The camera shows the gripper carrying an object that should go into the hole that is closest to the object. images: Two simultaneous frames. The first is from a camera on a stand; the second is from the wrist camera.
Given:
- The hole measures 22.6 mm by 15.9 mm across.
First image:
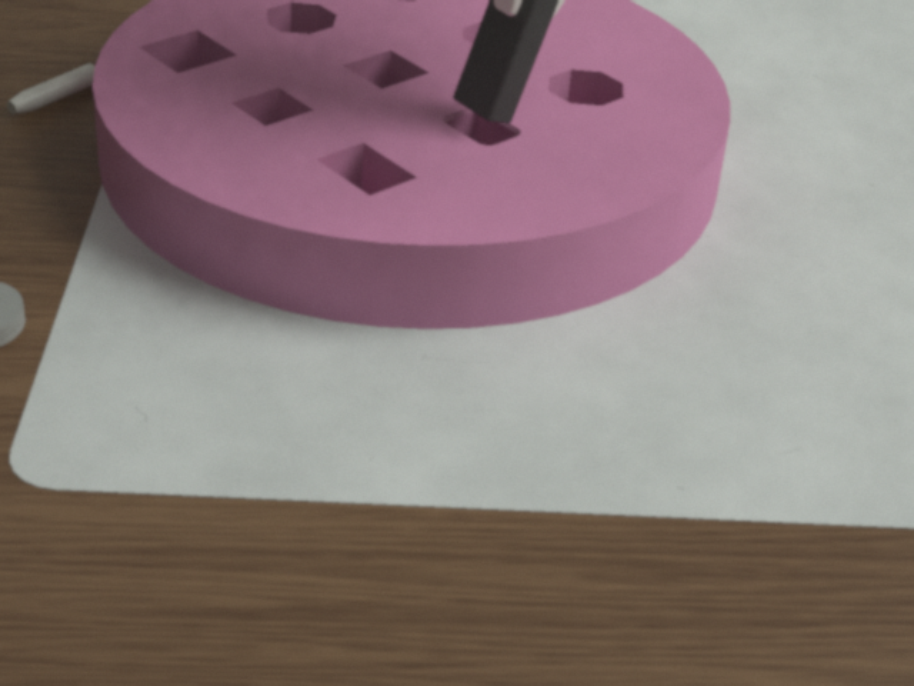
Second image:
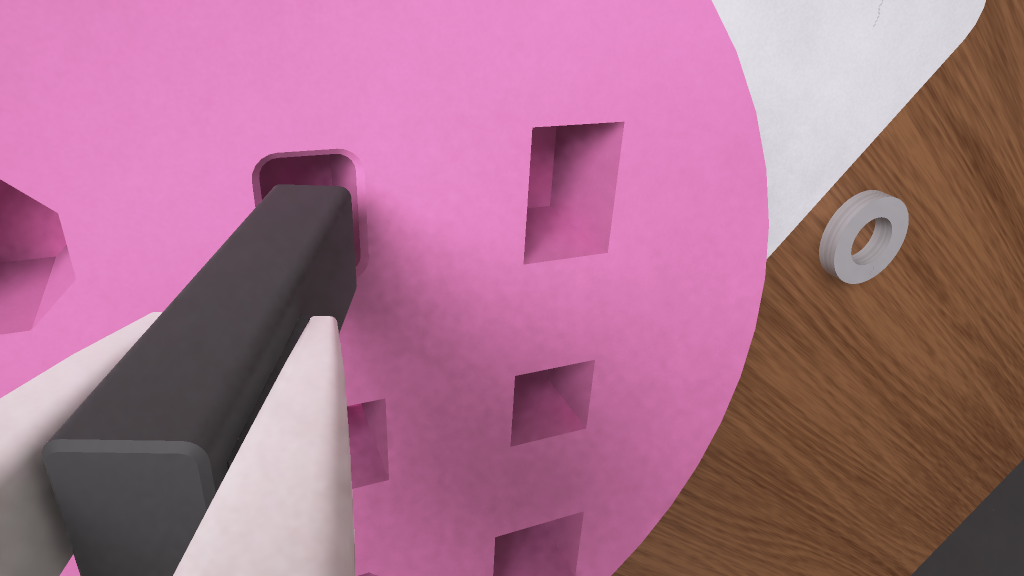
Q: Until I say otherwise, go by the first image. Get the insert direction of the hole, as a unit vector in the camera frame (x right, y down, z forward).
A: [-0.06, 0.81, 0.59]
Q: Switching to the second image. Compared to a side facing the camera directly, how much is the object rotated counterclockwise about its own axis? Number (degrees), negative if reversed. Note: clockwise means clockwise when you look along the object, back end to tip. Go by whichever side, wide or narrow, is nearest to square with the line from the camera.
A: 31
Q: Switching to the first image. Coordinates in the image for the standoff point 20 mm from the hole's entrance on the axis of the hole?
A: [486, 72]
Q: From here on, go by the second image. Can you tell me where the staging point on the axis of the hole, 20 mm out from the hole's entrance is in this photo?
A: [335, 271]
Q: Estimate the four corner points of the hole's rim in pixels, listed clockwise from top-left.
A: [257, 161], [356, 154], [362, 273], [273, 285]
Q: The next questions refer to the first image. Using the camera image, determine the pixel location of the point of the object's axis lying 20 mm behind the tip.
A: [502, 56]
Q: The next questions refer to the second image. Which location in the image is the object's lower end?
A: [316, 240]
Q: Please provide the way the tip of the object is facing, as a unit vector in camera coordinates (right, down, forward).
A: [-0.03, -0.44, 0.90]
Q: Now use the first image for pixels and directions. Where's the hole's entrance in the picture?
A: [481, 125]
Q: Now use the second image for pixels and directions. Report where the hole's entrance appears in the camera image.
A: [313, 221]
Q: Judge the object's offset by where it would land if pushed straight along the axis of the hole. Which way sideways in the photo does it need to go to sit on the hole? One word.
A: right
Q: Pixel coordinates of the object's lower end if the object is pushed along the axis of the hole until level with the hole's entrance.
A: [311, 229]
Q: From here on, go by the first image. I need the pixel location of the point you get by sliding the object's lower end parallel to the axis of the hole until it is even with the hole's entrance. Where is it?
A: [480, 123]
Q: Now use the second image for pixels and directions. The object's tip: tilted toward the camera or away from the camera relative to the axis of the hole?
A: Away
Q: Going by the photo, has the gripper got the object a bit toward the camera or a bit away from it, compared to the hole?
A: A bit away from the camera, 1.2 mm.
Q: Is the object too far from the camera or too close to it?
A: Too far from the camera, by 1.2 mm.
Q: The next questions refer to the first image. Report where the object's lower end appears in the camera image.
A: [481, 111]
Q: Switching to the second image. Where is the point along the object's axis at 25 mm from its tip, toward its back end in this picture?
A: [275, 310]
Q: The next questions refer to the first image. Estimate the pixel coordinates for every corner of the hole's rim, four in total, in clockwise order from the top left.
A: [442, 119], [477, 106], [521, 132], [486, 145]
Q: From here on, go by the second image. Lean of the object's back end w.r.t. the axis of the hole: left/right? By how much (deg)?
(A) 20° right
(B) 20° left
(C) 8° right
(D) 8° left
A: B
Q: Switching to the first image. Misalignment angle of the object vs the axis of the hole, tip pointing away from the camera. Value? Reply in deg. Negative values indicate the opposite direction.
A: -14
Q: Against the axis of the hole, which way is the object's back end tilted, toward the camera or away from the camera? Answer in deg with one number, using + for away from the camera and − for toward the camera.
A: 14
